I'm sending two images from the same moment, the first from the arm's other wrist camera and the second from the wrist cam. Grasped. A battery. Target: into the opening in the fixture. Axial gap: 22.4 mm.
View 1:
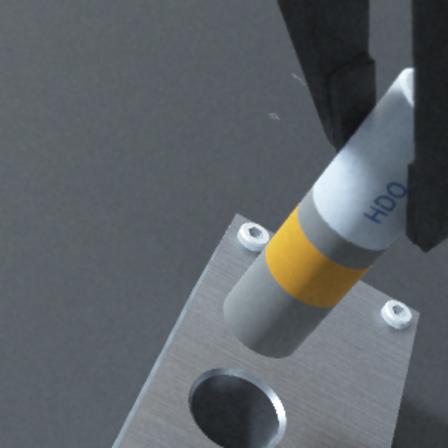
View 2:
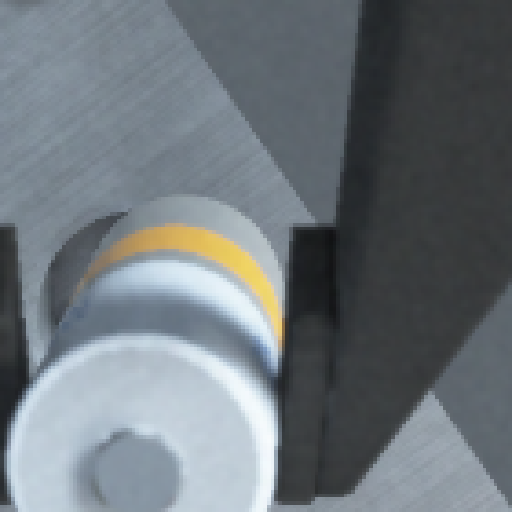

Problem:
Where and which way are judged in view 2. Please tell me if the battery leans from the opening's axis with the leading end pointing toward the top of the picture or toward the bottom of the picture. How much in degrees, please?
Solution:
Up, 5 degrees

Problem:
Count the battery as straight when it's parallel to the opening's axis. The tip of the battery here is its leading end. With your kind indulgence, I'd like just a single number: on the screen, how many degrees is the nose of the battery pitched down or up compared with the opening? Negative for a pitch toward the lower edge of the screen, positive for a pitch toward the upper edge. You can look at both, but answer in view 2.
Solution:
+5°

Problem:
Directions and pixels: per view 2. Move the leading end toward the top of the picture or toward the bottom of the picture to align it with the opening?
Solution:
Down

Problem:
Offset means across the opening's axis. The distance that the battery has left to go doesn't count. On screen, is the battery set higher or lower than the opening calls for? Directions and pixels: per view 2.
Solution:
higher

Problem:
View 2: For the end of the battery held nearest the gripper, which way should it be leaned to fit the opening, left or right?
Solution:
right
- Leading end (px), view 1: (261, 323)
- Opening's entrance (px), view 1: (238, 410)
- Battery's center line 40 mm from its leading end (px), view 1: (402, 155)
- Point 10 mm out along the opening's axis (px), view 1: (260, 377)
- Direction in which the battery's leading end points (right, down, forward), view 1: [-0.57, 0.60, 0.56]
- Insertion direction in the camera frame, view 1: [-0.49, 0.63, 0.61]
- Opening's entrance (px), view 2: (139, 316)
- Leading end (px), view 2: (185, 294)
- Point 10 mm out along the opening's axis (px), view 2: (138, 330)
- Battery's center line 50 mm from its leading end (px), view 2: (138, 469)
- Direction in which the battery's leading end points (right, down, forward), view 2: [0.06, -0.36, 0.93]
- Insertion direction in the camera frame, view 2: [0.00, -0.28, 0.96]
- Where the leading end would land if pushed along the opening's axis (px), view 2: (182, 266)
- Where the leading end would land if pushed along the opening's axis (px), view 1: (210, 401)
